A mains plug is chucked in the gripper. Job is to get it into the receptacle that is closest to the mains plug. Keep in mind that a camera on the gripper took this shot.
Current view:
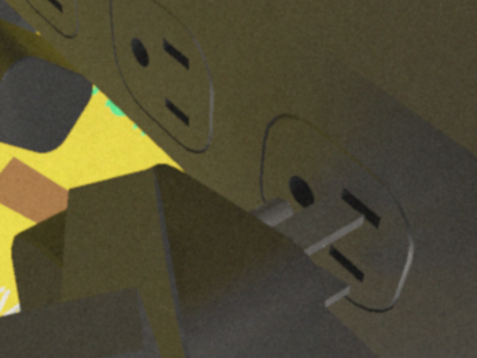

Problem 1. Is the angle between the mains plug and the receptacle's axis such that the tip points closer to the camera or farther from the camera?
farther
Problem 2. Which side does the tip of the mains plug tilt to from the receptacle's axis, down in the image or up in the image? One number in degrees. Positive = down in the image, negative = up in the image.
1
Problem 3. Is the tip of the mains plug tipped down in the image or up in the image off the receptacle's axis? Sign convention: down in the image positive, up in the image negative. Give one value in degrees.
1
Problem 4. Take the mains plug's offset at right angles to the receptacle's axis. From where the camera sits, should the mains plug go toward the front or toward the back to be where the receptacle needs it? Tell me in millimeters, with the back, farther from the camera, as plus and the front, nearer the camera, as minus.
-0.6 mm
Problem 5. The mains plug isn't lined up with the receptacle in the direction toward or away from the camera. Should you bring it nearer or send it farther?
Nearer
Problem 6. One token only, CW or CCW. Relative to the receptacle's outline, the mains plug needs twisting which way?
CW
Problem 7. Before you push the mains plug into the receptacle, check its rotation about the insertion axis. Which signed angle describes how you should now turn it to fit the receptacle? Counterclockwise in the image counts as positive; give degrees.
-9°
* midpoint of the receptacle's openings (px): [328, 215]
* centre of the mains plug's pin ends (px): [313, 227]
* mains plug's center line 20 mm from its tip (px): [210, 286]
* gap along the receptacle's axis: 2.7 mm
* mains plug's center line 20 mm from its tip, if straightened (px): [203, 294]
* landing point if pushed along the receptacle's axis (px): [327, 219]
